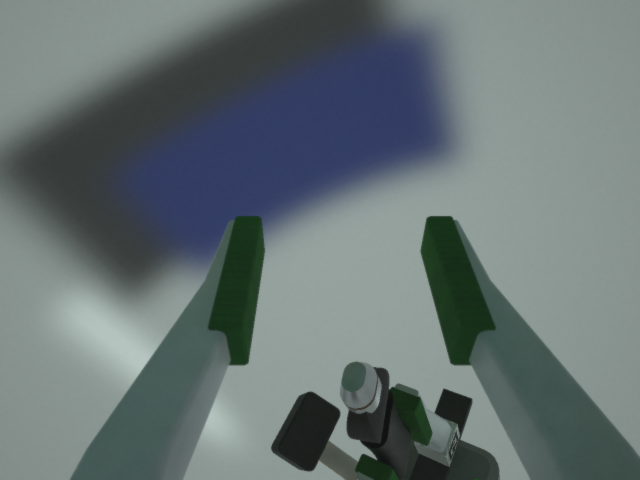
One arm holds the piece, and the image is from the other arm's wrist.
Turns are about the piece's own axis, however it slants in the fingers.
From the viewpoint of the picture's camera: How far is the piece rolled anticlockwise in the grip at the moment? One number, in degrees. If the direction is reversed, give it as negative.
15
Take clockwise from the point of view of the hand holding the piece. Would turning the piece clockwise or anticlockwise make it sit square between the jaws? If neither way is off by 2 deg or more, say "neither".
Anticlockwise
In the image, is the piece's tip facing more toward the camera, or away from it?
Toward
